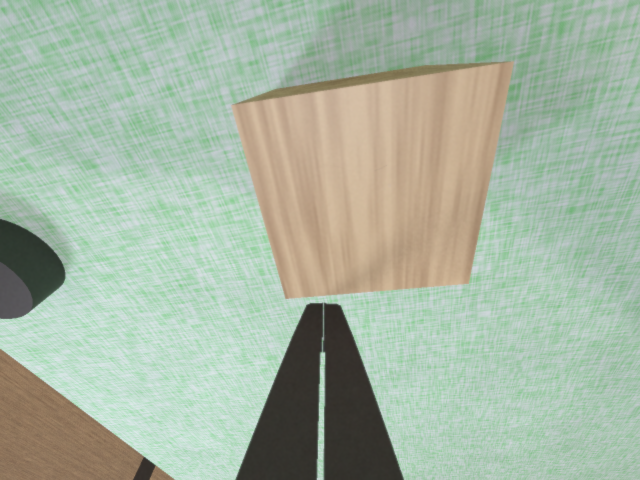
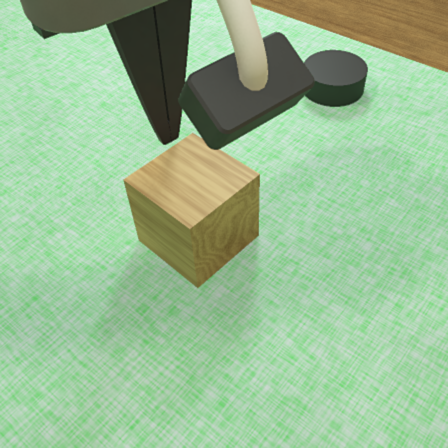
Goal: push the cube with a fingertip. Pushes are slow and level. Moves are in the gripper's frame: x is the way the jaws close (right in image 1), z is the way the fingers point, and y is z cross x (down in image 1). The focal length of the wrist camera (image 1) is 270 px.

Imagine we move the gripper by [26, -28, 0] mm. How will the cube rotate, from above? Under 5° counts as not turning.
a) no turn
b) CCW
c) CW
b

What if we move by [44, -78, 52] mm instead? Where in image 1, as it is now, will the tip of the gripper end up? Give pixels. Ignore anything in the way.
[437, 76]

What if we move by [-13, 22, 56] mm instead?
[303, 265]
